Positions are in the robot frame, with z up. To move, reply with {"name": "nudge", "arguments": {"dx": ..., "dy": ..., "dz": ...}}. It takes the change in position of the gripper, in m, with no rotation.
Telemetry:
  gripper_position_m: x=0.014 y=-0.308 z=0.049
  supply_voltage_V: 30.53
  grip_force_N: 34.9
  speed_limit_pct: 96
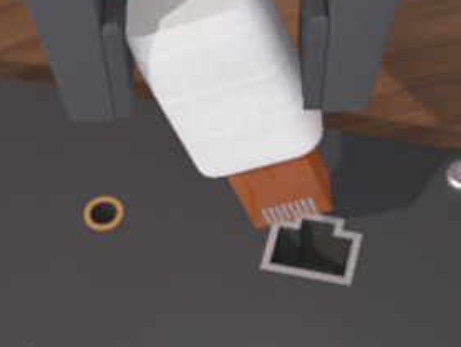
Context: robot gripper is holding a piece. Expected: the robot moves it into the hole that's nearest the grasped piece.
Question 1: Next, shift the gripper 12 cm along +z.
{"name": "nudge", "arguments": {"dx": 0.000, "dy": 0.000, "dz": 0.120}}
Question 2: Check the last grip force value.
34.9 N
